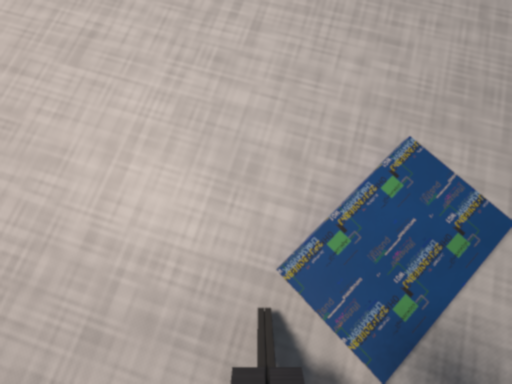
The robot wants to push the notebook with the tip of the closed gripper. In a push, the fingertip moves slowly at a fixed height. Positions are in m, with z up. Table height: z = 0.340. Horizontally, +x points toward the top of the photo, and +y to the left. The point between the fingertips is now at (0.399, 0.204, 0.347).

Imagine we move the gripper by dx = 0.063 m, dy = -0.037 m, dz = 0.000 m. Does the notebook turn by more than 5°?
Yes
